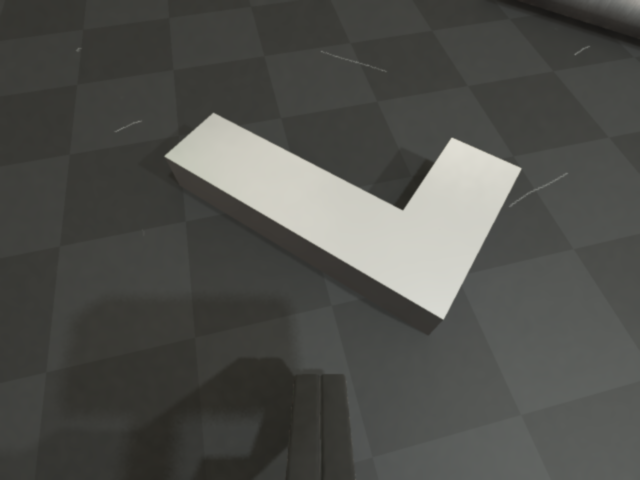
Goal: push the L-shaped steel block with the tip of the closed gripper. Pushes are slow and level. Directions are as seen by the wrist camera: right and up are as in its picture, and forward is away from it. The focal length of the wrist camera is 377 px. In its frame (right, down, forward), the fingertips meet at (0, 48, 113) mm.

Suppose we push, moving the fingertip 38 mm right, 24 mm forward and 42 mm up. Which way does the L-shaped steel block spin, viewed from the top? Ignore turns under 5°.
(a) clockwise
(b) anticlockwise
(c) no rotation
b

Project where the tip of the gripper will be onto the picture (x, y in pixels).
(425, 254)

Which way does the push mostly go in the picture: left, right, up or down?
up
